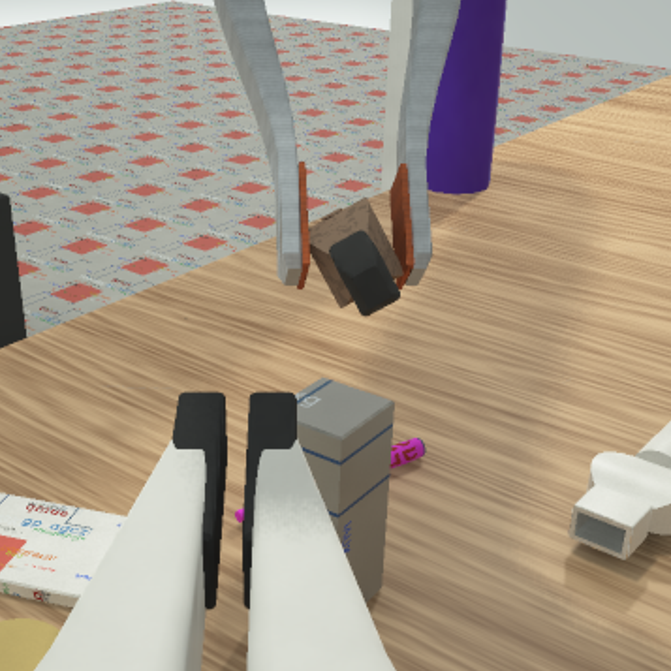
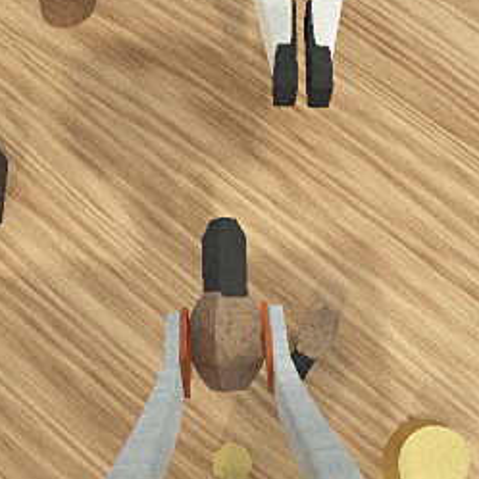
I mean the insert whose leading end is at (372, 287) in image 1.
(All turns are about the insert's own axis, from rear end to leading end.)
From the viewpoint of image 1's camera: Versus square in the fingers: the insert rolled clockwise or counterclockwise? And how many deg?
counterclockwise, 29.7°
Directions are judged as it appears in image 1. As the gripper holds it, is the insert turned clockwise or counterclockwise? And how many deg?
counterclockwise, 29.7°
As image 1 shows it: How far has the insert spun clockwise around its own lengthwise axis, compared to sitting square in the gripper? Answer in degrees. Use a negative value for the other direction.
-29.7
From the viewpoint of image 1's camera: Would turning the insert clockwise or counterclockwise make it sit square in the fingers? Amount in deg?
clockwise, 29.7°
